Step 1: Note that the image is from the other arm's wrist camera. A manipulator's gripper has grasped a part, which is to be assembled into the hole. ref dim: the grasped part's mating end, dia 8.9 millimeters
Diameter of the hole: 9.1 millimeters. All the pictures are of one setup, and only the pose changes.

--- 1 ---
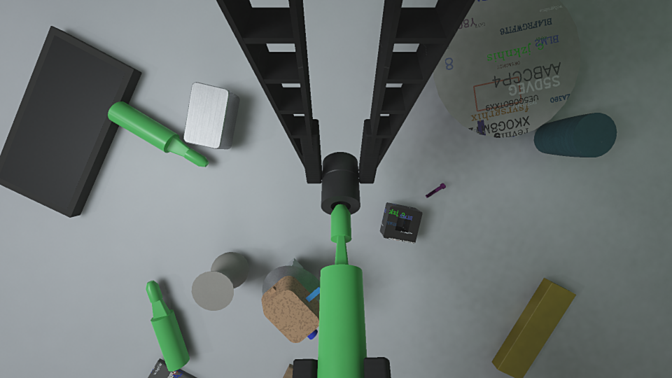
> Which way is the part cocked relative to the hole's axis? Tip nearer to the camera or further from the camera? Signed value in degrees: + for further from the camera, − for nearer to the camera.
0

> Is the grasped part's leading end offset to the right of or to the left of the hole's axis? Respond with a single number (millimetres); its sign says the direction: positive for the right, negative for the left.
0.0

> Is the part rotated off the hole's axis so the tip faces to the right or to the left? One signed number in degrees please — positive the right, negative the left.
0

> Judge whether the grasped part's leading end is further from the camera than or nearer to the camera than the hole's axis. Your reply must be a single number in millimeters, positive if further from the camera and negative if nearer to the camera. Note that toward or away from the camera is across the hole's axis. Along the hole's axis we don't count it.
0.0

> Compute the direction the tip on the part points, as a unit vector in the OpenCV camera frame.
[0.00, -0.82, 0.57]

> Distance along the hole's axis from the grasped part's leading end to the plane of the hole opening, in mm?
0.2 mm

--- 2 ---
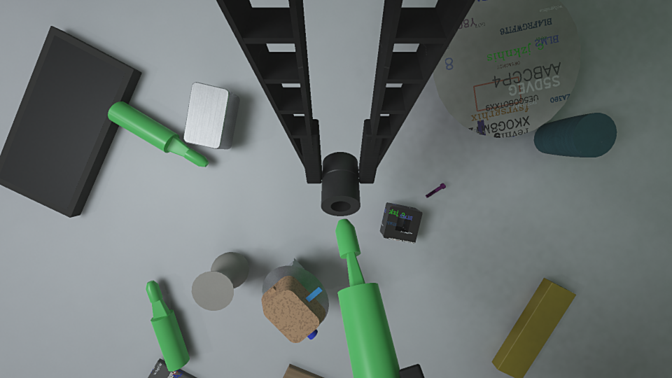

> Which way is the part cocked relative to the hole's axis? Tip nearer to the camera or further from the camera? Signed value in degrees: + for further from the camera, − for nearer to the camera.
-5

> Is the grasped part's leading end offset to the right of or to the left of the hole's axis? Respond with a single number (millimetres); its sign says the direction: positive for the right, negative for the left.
+1.0

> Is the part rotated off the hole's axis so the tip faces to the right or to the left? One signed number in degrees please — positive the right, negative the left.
-11

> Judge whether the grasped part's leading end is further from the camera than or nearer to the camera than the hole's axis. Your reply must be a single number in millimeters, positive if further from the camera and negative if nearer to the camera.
+2.6

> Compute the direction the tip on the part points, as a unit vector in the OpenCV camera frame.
[-0.19, -0.85, 0.49]

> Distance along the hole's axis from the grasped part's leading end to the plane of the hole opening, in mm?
6.0 mm

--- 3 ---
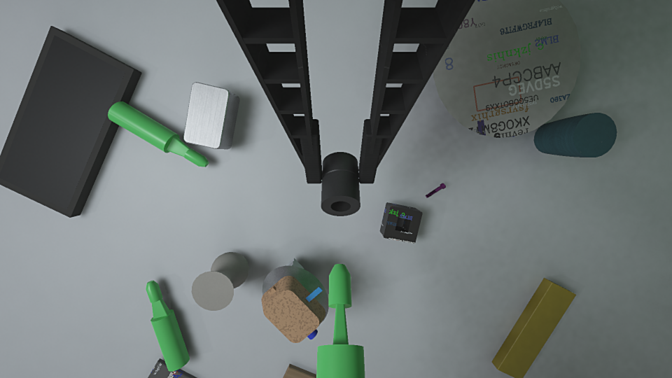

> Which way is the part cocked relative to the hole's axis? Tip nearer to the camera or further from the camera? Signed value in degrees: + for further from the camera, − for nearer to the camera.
0

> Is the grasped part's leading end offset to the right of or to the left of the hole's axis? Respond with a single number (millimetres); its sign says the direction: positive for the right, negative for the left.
-0.6

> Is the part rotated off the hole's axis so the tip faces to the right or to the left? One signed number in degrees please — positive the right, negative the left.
0

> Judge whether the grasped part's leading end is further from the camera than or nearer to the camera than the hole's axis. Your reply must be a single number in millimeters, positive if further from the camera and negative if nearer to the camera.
+4.6

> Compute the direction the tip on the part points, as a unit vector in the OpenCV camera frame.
[0.00, -0.82, 0.57]

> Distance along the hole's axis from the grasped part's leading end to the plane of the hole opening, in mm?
25.8 mm

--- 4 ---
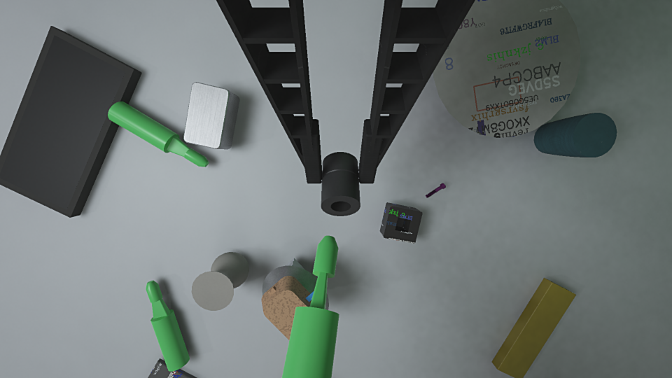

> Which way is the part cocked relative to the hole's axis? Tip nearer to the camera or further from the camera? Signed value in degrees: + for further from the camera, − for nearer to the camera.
-3

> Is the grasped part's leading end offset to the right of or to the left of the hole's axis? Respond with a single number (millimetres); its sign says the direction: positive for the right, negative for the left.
-4.9

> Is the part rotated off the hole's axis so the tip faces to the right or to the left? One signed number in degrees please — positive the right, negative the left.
+8

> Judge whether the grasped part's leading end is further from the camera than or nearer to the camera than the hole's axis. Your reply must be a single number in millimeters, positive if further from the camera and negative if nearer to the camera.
+1.7

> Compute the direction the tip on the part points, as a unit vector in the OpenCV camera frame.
[0.14, -0.84, 0.52]

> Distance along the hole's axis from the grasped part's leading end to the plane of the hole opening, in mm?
14.5 mm

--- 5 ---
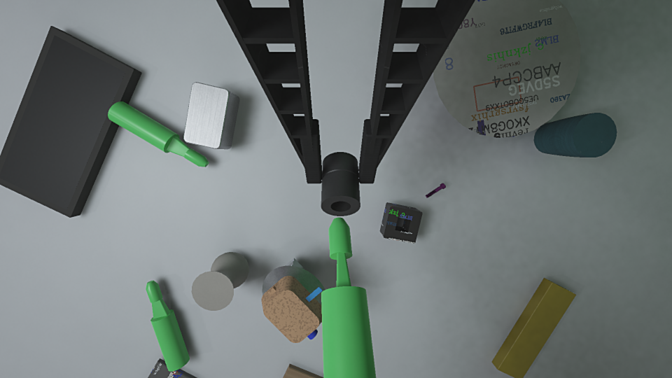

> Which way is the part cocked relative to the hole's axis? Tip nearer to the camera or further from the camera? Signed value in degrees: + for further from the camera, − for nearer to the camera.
-1

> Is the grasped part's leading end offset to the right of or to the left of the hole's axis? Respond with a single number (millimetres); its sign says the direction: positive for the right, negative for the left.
-1.0

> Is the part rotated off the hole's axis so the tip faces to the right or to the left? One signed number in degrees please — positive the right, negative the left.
-3

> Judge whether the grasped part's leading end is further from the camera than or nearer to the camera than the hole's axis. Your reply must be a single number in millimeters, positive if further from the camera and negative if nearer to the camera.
-4.1

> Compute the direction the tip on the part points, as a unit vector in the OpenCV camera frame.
[-0.06, -0.83, 0.55]

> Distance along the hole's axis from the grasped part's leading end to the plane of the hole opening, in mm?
9.1 mm
